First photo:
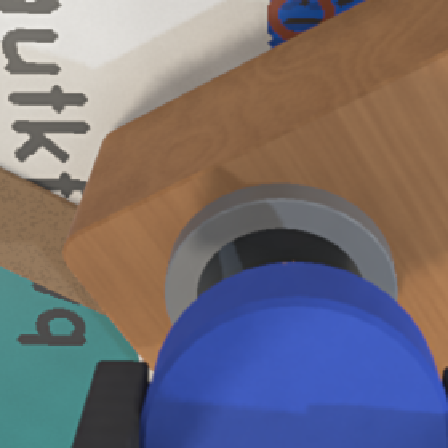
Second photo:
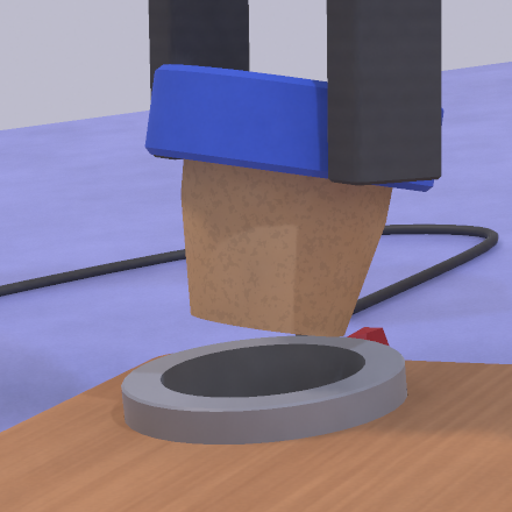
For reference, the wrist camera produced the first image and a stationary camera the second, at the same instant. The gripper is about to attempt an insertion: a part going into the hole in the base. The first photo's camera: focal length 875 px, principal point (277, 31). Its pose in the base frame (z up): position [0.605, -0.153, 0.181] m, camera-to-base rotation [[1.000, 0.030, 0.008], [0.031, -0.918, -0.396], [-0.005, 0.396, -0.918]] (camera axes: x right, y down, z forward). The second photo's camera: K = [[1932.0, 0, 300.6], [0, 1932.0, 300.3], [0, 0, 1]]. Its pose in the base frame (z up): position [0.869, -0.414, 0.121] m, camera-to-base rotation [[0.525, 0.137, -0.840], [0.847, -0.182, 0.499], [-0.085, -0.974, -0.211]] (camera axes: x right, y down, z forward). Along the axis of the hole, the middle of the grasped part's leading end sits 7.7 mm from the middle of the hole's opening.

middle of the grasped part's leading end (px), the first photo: (292, 324)
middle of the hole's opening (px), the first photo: (280, 298)
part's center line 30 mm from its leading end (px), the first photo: (295, 418)
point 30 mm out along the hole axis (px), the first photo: (280, 422)
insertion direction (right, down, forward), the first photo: [0.00, -0.40, 0.92]
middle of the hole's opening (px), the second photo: (262, 369)
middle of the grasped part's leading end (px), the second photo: (267, 324)
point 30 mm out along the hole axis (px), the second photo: (245, 183)
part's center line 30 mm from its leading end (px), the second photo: (293, 134)
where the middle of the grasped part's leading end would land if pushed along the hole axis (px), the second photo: (272, 371)
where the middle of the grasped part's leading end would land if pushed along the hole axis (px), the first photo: (292, 296)

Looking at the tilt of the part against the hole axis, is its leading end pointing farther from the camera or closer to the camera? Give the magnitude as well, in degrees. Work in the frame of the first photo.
farther, 15°

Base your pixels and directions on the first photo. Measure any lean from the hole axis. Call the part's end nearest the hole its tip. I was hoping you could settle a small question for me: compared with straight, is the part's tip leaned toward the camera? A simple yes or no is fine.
No

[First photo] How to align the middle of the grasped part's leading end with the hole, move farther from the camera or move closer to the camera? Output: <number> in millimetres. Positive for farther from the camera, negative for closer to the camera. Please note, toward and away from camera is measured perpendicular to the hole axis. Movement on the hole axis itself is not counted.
0.3

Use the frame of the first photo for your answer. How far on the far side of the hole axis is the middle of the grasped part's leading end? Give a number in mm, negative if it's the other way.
-0.3

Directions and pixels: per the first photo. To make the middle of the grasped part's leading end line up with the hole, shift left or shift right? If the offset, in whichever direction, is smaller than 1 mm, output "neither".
left

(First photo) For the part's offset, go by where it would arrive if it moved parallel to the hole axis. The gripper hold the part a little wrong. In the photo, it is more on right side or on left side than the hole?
Right side

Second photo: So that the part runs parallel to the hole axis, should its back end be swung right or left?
left

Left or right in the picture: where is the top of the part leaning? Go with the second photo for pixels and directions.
Right
